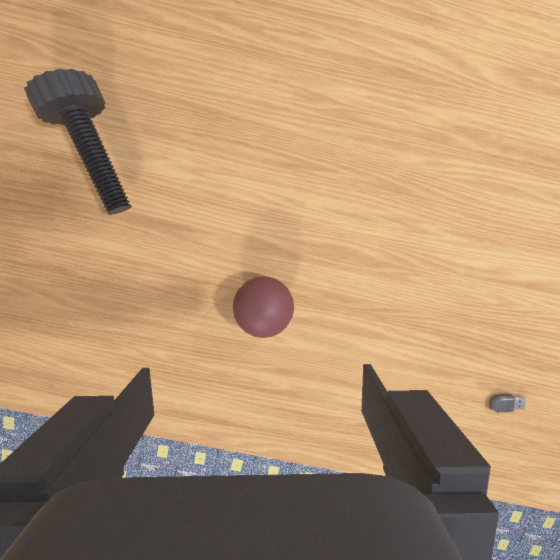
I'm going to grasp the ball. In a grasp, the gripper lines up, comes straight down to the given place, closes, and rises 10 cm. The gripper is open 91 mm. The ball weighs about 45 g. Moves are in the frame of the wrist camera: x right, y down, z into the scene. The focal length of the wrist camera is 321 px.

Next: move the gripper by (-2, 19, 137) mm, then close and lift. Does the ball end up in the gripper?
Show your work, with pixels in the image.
Open fingertips: (213, 357) and (319, 355)
Their height above the table: 33 mm
Way in: clear.
Between the pads: nothing. They close 6 mm to the side of it.
Answer: No

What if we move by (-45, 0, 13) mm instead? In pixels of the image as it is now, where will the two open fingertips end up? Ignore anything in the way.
(69, 382) and (261, 378)

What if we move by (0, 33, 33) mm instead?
(177, 431) and (346, 427)

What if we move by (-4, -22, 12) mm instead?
(154, 336) and (347, 333)

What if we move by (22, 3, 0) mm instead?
(204, 399) and (413, 395)
